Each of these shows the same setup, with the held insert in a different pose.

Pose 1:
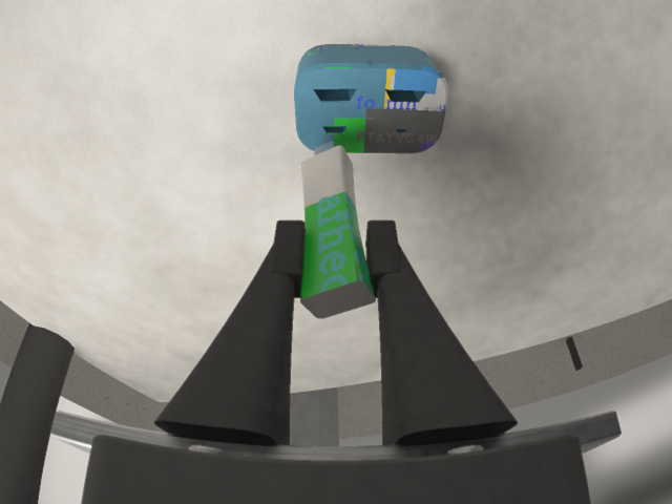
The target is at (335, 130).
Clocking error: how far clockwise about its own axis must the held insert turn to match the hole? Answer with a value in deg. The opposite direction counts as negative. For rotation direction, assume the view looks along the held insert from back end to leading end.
25
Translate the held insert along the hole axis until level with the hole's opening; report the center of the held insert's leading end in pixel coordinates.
(324, 134)
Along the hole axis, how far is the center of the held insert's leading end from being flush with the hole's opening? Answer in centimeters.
0.8 cm

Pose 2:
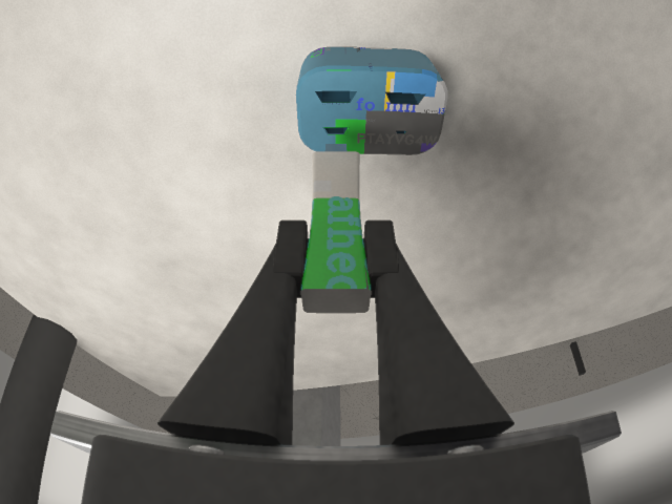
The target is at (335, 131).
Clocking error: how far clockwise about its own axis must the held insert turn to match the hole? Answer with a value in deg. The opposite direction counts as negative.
0
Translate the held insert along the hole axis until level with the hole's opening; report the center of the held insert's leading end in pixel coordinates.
(335, 131)
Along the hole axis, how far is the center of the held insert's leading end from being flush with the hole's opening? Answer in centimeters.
1.0 cm

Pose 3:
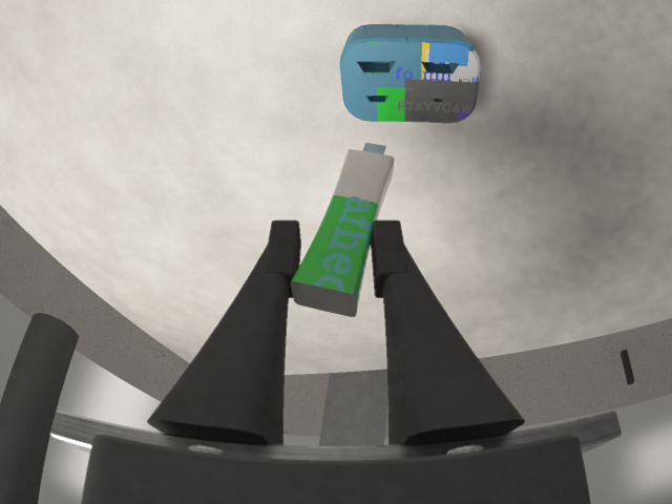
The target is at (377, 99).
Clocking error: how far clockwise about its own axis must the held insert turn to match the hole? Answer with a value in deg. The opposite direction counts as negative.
-5
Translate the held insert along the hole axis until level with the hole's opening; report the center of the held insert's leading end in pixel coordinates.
(378, 109)
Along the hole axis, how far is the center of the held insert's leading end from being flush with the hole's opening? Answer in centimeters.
2.9 cm

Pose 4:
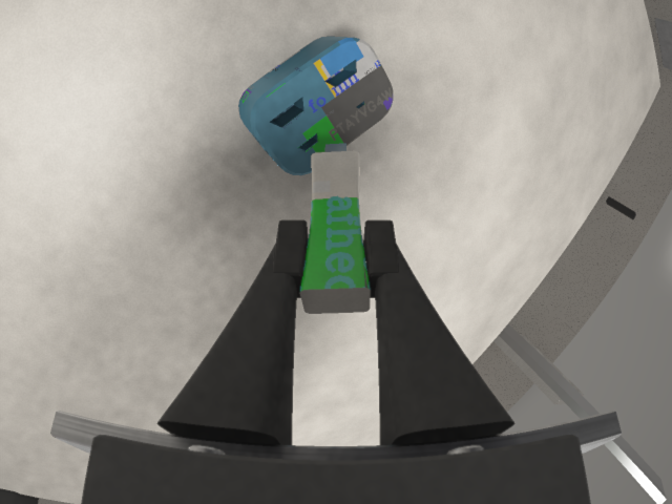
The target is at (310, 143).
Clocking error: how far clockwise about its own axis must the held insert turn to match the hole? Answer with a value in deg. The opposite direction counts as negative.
-25
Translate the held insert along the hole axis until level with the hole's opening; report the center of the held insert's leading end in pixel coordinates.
(324, 138)
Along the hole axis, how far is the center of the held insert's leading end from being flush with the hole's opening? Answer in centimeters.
1.1 cm
